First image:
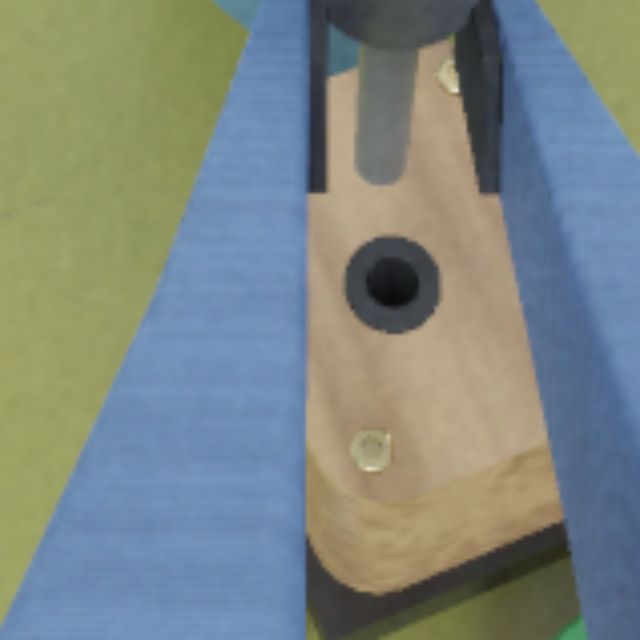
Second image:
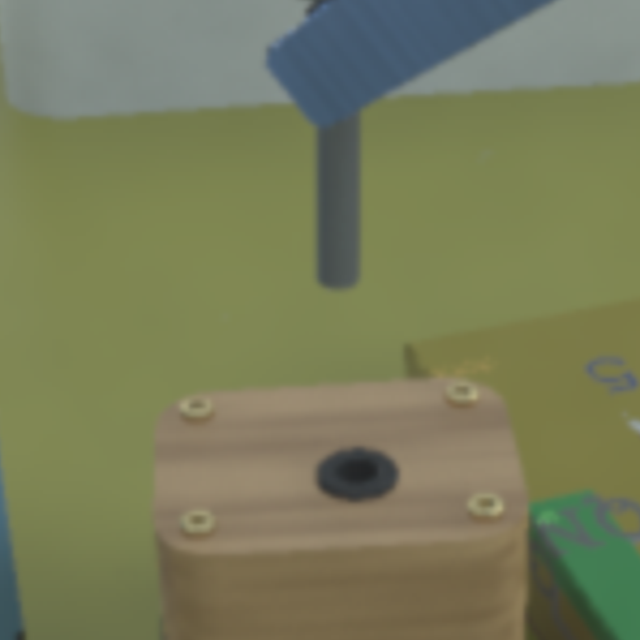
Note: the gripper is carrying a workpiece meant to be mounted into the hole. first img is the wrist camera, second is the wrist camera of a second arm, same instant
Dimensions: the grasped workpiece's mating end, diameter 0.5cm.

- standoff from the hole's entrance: 27.2 mm

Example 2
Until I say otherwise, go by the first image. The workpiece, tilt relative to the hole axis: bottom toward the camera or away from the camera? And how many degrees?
away, 2°
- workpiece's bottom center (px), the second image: [338, 281]
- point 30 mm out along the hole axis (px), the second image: [350, 252]
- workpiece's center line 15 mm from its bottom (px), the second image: [338, 165]
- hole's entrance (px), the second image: [356, 468]
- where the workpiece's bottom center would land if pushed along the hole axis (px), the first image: [372, 272]
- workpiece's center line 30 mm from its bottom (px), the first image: [392, 13]
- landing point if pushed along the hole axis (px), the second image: [344, 476]

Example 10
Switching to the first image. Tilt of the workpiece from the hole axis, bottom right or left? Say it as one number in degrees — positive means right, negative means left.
0
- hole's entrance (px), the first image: [392, 280]
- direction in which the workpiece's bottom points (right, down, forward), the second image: [0.01, 0.84, 0.54]
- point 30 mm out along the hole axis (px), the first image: [404, 157]

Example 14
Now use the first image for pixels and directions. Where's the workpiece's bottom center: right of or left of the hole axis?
left

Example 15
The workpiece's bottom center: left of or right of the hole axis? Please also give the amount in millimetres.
left, 2.2 mm
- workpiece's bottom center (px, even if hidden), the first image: [380, 162]

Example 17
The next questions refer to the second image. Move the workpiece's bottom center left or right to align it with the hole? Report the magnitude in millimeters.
right, 1.5 mm
